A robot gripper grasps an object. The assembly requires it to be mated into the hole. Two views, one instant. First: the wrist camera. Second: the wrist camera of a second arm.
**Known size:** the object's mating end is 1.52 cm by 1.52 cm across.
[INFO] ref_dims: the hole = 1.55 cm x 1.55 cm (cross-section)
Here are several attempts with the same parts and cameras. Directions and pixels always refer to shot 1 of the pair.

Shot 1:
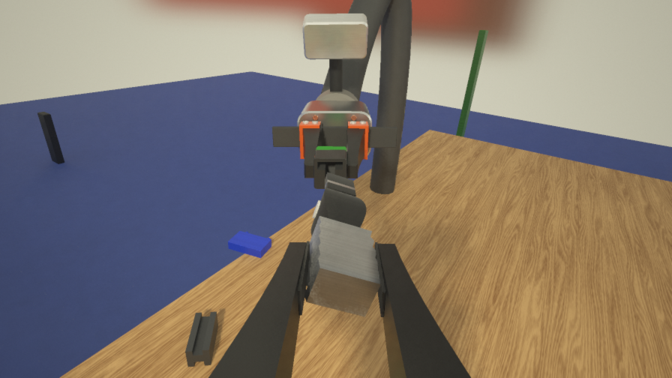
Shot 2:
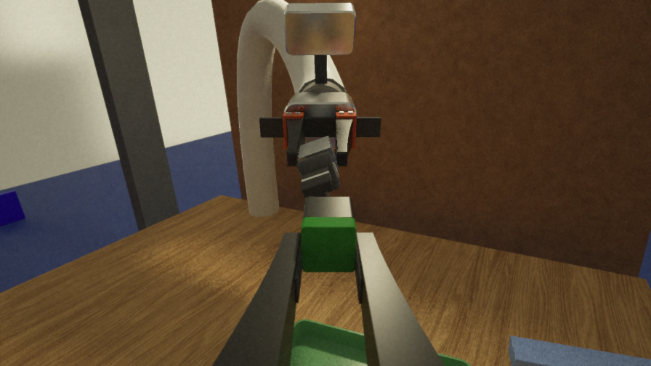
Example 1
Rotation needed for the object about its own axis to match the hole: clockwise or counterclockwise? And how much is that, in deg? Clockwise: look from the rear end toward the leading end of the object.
counterclockwise, 19°

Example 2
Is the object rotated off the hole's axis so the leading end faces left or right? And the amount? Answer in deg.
left, 3°

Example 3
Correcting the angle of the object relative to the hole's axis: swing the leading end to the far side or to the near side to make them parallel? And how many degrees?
far side, 1°

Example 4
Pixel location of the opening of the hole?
[330, 174]

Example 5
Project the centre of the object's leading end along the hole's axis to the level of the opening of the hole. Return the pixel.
[336, 175]

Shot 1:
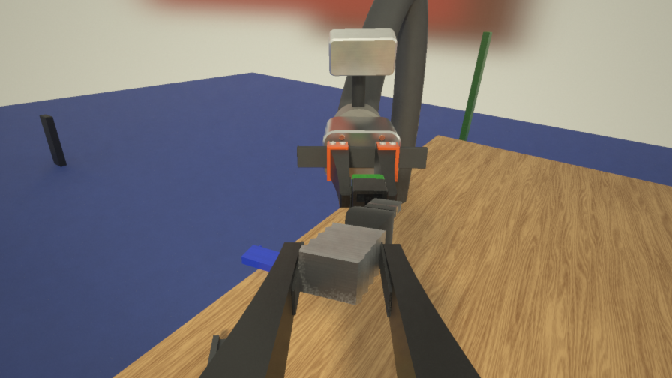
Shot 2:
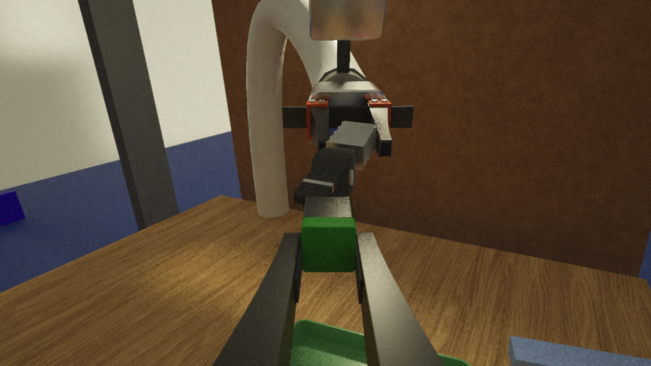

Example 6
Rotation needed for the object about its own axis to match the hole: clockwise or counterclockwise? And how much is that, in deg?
0°

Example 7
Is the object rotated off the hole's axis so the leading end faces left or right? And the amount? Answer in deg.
right, 17°

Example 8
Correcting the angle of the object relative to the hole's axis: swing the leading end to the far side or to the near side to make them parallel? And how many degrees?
near side, 15°

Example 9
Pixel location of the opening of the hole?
[369, 206]

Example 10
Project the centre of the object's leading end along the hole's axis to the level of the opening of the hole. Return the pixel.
[385, 207]
